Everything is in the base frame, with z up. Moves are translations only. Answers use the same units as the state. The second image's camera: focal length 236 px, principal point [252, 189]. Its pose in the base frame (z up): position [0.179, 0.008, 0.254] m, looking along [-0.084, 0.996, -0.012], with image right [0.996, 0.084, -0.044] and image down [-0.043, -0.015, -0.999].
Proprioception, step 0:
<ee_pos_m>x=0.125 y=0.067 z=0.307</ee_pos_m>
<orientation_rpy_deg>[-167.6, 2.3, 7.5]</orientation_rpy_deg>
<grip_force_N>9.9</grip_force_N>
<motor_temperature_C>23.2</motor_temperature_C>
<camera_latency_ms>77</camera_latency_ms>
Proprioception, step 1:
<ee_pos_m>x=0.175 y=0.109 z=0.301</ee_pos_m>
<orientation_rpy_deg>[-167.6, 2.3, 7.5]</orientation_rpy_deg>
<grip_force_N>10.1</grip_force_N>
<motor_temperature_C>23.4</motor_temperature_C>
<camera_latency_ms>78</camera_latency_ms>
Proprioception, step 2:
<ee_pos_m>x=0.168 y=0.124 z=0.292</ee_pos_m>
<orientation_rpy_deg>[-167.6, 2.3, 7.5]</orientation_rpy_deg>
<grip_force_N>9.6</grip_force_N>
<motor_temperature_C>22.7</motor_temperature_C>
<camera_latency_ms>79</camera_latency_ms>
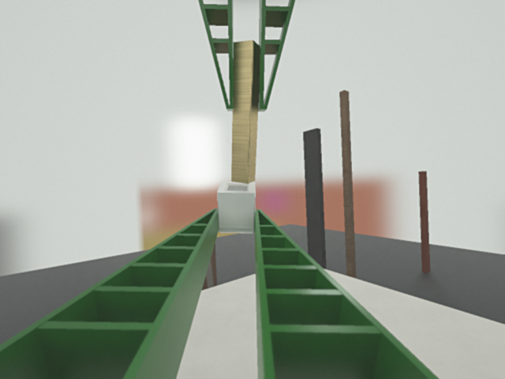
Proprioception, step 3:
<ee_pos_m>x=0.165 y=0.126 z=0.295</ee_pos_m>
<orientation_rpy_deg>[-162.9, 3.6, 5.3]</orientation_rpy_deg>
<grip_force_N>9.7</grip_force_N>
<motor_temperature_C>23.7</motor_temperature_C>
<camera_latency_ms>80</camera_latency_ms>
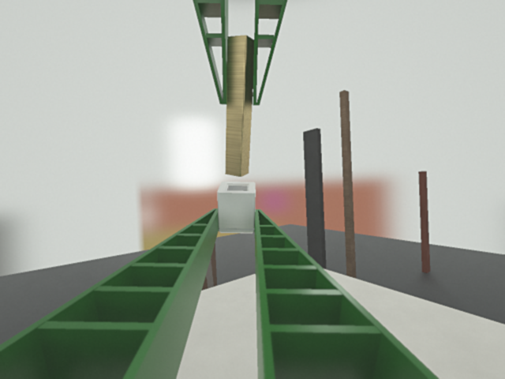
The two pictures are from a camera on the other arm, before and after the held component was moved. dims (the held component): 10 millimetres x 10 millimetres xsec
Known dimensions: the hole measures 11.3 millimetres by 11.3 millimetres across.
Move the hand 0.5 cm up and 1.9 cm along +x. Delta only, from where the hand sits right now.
x=0.019 y=0.000 z=0.005
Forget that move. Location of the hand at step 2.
x=0.168 y=0.124 z=0.292
